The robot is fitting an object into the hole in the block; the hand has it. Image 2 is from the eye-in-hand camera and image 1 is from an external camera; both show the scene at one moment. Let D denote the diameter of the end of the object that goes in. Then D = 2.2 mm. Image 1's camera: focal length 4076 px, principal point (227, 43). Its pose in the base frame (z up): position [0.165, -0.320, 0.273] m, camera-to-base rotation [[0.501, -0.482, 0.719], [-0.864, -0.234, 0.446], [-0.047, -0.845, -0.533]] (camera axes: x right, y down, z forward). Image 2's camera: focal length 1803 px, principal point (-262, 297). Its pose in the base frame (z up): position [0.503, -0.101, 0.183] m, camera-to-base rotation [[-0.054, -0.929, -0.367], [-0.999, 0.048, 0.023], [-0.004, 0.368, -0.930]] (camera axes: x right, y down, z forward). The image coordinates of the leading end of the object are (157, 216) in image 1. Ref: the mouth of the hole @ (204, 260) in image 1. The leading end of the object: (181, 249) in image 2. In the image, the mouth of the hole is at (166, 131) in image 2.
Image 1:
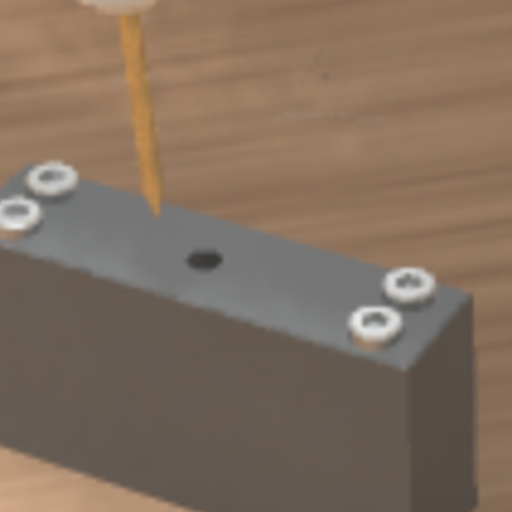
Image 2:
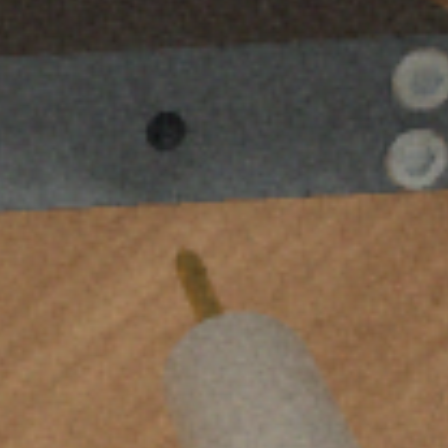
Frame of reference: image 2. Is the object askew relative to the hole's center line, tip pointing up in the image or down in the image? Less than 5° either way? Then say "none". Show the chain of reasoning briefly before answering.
Tip at (181, 249)
30 mm back along its center line: (245, 397)
If it were straight, that would be at (278, 397)
The difference has a component of 0.7 px down in the image
At about 13.18 px/mm, that's 0.7 / 13.18 = 0.1 mm
Its rear end leans asin(0.1 / 30) = 0° that way
Answer: none

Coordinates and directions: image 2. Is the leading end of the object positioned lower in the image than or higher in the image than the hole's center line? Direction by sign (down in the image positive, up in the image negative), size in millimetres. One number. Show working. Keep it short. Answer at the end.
Tip at (181, 249), hole at (166, 131)
Gap along the axis ≈ 9.9 mm
Pushed straight in, it lands at (157, 211)
Its miss has a component of 80.4 px down in the image
Scale that way ≈ 10.75 px/mm
Offset = 80.4 / 10.75 = 7.5 mm
Answer: 7.5

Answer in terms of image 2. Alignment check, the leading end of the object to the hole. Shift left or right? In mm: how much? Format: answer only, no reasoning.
0.2 mm right
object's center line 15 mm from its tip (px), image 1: (138, 88)
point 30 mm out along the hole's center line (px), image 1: (189, 11)
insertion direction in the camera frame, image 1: [0.05, 0.84, 0.53]
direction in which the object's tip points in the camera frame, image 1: [0.11, 0.86, 0.50]
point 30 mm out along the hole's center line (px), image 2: (255, 247)
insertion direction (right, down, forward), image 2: [0.00, -0.37, 0.93]
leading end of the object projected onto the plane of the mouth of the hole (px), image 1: (162, 297)

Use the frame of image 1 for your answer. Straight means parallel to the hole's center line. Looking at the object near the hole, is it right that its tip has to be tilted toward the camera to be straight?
No

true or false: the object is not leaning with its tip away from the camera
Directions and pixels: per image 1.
true
